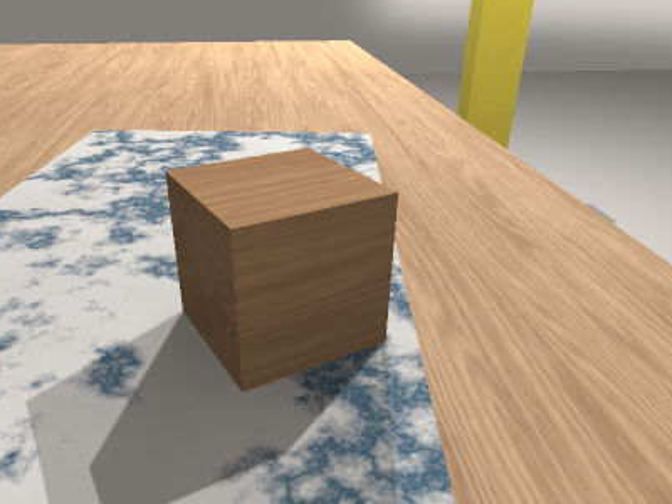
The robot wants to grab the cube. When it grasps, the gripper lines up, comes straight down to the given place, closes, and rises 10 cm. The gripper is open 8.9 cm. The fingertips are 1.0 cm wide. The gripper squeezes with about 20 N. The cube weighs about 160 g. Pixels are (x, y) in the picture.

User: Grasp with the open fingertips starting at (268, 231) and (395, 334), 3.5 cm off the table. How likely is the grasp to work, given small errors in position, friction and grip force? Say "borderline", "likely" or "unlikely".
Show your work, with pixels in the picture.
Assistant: Way in: a finger hits the cube at (254, 167).
Answer: unlikely
